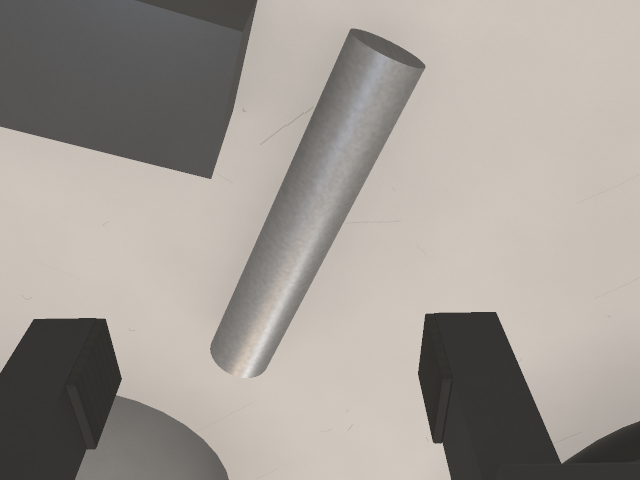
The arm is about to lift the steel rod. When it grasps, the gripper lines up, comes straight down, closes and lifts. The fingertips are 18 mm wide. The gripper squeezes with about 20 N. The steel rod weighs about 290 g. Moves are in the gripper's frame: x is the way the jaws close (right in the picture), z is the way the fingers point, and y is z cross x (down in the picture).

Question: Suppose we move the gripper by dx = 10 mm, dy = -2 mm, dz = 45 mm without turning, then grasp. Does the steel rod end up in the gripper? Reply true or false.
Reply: false

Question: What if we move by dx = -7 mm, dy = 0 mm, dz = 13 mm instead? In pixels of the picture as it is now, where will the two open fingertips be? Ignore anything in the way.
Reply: [99, 310] and [380, 306]
